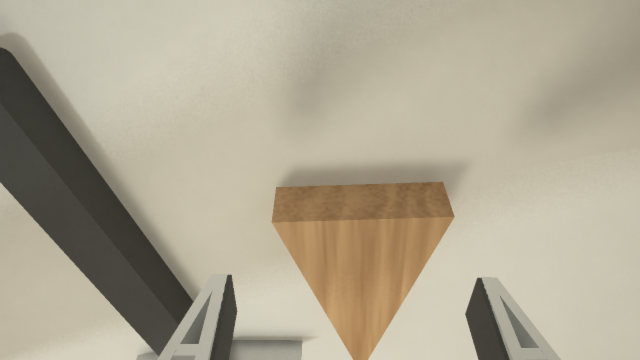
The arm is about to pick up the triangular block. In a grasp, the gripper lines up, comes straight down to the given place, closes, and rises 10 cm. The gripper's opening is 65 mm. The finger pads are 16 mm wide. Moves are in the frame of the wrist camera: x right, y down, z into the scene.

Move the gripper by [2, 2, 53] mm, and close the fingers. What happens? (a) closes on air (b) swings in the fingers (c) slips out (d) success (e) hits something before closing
d
